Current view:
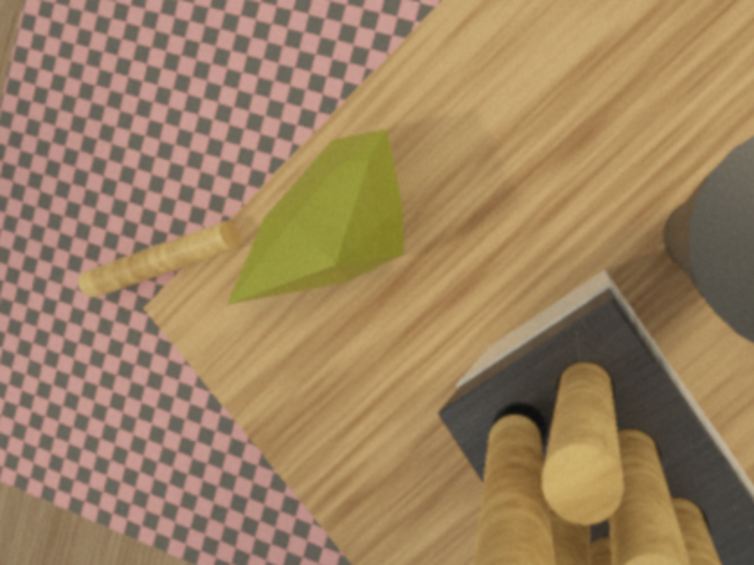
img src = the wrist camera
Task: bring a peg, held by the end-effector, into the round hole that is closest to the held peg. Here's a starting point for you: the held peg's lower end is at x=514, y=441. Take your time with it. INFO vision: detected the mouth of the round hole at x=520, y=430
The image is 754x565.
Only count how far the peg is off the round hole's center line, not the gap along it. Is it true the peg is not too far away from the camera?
No
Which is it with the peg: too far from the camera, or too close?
Too far from the camera, 0.9 mm.
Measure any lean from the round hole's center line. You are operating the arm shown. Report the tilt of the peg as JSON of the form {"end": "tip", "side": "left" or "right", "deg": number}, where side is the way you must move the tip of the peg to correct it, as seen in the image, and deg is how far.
{"end": "tip", "side": "right", "deg": 8}
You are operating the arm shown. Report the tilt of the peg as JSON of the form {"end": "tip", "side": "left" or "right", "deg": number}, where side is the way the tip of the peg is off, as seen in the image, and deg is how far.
{"end": "tip", "side": "left", "deg": 8}
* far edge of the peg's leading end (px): x=506, y=465
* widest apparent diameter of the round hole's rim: 53 px
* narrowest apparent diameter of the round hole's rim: 50 px
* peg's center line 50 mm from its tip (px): x=514, y=550
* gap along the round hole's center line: 6.0 mm
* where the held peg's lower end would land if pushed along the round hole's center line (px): x=517, y=432
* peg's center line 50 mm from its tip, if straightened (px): x=476, y=548
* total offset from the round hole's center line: 1.1 mm
